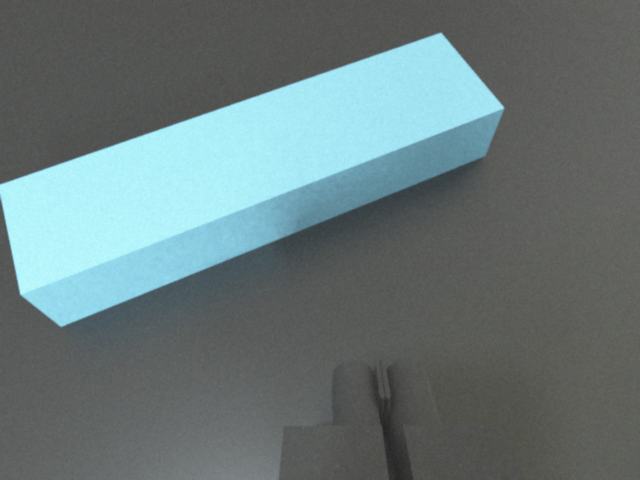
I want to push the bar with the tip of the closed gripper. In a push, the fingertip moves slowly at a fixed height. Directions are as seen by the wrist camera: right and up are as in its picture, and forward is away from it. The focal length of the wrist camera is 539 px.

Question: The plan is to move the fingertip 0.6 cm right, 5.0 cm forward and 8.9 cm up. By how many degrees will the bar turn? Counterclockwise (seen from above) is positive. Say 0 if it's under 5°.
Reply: 22

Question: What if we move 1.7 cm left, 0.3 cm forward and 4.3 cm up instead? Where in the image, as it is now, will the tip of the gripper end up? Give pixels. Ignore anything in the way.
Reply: (317, 232)
